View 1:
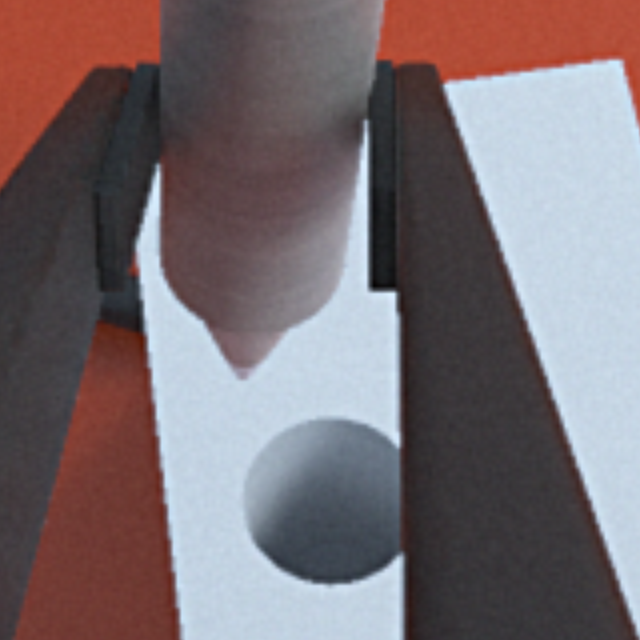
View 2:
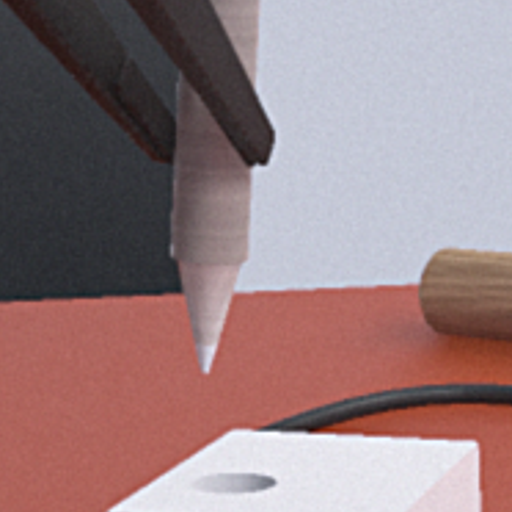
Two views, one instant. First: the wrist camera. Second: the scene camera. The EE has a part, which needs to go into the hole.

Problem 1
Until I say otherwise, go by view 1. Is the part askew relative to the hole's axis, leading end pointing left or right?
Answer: left
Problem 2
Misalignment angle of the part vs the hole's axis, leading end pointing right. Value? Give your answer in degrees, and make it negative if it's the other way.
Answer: -5
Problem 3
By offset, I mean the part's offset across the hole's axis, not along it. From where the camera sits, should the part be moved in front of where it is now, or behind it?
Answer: in front
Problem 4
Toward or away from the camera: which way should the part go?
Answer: Toward the camera
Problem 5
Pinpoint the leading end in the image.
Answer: (242, 372)
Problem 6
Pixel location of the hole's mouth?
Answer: (331, 499)
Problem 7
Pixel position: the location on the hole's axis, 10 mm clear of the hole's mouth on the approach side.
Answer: (327, 441)
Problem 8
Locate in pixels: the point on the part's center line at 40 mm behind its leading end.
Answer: (269, 36)
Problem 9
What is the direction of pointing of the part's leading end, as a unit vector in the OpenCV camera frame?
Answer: [-0.01, 0.55, 0.84]
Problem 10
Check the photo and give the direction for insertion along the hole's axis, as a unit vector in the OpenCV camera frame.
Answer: [0.08, 0.54, 0.83]
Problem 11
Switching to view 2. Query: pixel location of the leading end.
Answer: (204, 371)
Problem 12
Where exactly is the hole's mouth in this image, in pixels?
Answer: (233, 483)
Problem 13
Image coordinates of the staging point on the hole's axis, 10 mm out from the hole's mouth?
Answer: (231, 414)
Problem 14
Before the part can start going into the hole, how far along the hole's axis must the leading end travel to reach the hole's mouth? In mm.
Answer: 15.4 mm
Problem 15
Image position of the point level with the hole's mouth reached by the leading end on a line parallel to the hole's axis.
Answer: (208, 475)
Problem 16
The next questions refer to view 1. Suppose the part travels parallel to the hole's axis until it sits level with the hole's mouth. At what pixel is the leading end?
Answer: (254, 465)
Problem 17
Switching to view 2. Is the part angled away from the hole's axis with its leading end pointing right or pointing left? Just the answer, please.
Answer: left
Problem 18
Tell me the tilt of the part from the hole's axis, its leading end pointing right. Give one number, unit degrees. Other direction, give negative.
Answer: -5
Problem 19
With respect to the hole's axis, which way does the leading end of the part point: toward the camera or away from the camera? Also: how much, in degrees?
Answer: away, 2°
